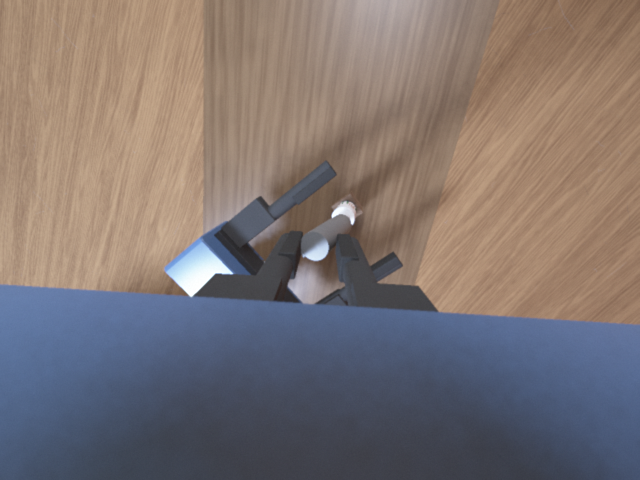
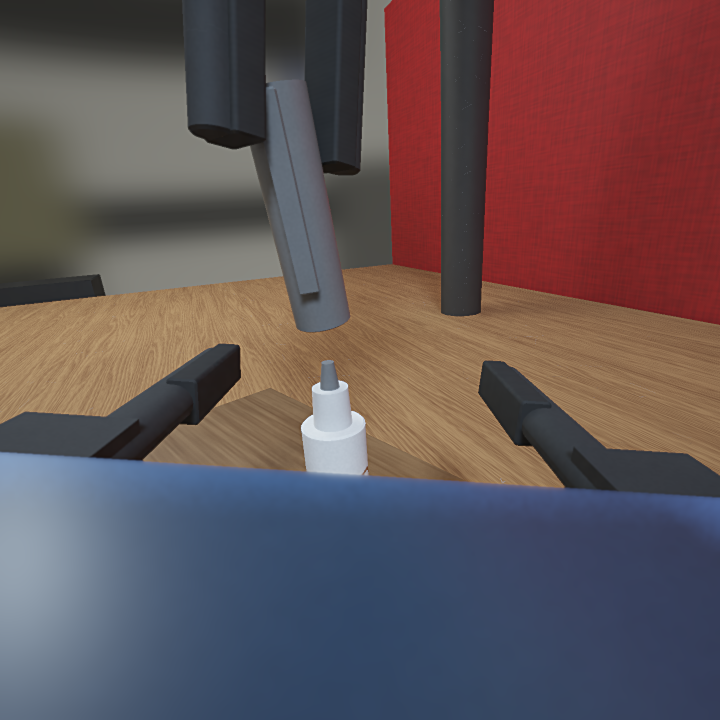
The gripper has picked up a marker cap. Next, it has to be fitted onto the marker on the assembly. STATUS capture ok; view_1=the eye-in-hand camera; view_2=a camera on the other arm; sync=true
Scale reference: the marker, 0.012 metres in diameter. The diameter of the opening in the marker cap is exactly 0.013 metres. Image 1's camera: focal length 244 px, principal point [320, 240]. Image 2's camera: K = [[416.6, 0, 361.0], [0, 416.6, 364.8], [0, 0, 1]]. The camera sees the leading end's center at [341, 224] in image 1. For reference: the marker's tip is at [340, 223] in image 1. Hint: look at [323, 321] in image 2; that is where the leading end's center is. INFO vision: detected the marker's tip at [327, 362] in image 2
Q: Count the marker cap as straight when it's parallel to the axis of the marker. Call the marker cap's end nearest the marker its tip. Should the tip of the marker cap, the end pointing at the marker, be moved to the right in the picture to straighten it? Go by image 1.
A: No

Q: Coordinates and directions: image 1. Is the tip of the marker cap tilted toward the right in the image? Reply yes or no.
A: yes

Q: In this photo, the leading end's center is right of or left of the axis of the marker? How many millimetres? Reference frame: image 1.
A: 1.4 mm right

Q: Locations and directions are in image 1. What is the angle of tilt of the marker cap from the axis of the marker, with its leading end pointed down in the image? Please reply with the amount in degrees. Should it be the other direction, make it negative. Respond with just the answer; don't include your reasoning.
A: 0

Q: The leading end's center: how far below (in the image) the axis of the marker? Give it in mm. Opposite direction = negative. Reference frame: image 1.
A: -1.6

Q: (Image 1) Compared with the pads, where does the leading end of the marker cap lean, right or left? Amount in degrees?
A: 18° right
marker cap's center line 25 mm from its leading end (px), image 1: [331, 232]
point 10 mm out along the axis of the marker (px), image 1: [339, 226]
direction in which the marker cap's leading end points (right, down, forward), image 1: [0.33, -0.26, 0.91]
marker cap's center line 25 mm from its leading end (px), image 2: [303, 232]
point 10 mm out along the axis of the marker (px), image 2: [324, 328]
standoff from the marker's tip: 11.7 mm
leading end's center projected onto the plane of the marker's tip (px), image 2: [326, 359]
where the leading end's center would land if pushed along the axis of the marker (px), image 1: [342, 221]

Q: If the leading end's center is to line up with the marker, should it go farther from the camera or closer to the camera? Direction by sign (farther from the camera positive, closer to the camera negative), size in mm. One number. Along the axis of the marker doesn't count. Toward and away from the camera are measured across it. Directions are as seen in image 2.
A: -2.1
